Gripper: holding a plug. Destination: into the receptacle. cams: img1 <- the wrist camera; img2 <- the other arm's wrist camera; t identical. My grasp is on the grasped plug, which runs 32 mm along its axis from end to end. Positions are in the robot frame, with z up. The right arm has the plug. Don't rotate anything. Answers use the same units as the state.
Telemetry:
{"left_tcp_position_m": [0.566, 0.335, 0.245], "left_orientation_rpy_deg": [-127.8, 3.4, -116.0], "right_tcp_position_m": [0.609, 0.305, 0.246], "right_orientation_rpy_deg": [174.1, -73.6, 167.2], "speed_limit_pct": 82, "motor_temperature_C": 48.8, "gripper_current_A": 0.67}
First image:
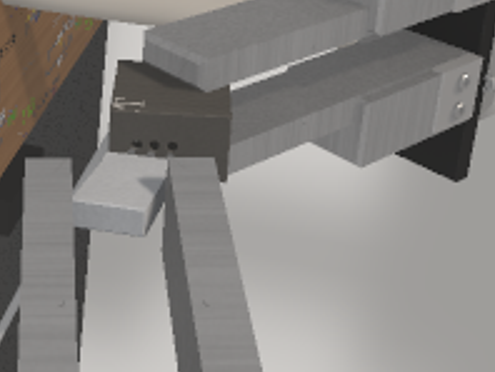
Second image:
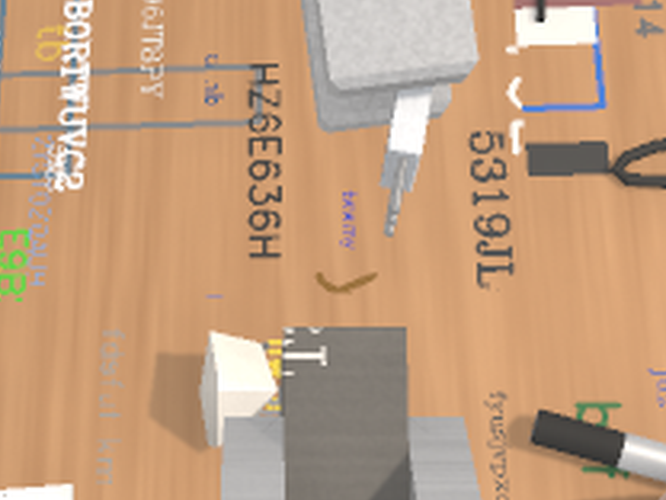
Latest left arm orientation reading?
[-127.8, 3.4, -116.0]
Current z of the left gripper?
0.245
